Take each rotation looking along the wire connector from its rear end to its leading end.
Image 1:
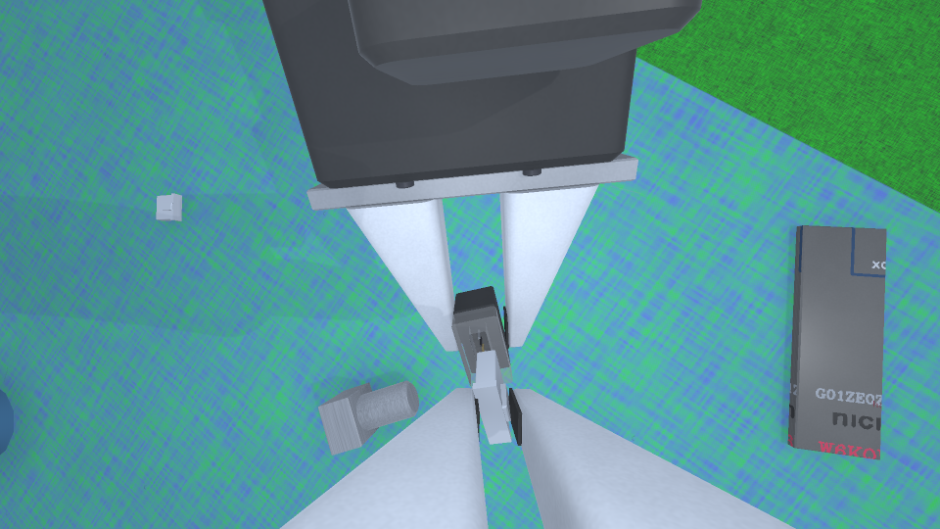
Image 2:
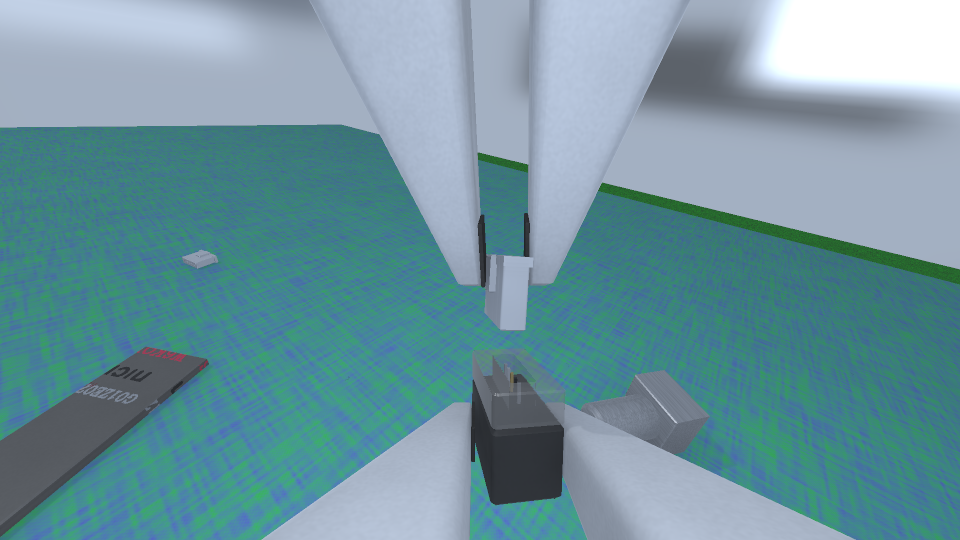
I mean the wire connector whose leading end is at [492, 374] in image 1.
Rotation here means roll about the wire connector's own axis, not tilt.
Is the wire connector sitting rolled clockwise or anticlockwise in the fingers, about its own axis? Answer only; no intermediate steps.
anticlockwise
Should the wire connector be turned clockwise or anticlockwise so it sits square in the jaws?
clockwise
